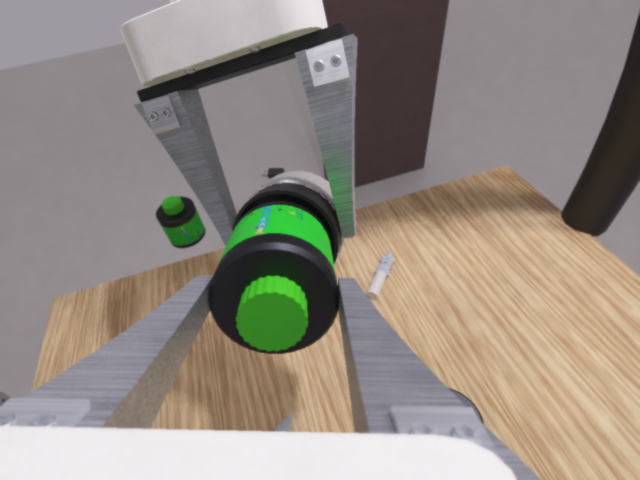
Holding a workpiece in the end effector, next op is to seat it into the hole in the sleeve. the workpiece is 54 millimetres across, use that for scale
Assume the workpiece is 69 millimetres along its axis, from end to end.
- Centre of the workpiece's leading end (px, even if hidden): x=280, y=246
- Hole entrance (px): x=283, y=243
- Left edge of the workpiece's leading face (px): x=235, y=247
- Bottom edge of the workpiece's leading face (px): x=281, y=286
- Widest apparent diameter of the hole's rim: 102 px
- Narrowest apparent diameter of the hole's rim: 89 px
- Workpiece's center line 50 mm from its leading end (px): x=274, y=296
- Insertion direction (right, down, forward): [0.21, -0.37, 0.90]
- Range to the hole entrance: 20.7 cm
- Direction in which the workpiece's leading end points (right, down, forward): [-0.02, -0.38, 0.93]
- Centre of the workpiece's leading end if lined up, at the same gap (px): x=280, y=247
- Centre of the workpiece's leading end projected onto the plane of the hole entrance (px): x=283, y=242
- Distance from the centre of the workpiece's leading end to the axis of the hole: 0.5 mm
